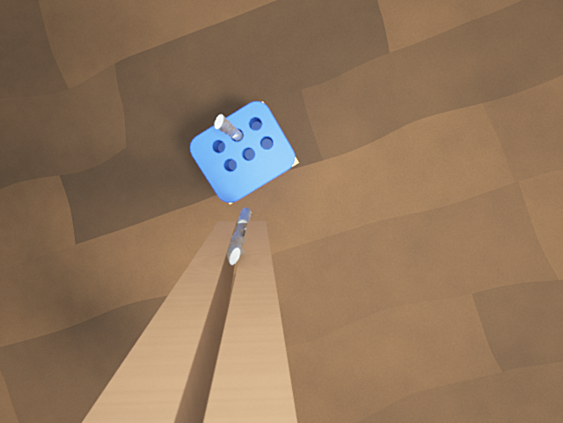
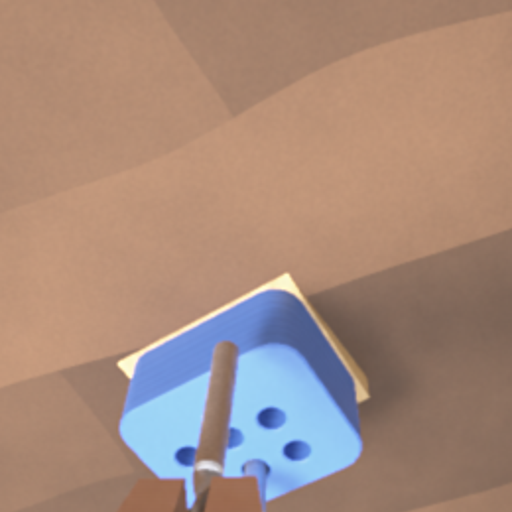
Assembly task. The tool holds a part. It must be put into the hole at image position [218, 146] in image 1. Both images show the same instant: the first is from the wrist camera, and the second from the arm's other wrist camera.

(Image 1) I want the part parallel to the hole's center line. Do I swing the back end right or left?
Left
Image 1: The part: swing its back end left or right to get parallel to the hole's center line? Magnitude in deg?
Left, 2°
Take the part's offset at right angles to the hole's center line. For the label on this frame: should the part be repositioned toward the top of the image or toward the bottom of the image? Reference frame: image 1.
Top
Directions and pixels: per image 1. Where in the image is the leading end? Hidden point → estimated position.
(246, 212)
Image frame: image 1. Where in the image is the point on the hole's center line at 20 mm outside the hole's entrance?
(210, 144)
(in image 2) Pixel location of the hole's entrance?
(297, 452)
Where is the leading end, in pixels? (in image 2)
(227, 350)
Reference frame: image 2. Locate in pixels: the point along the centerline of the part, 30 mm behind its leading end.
(208, 470)
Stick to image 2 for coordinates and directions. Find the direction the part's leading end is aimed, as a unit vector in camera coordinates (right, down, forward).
[0.02, -0.66, 0.75]
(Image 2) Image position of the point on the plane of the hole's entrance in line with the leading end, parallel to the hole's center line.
(229, 329)
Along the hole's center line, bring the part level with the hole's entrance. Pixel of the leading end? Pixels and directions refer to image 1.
(247, 210)
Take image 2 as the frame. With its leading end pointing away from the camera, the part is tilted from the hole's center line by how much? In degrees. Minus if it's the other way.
0
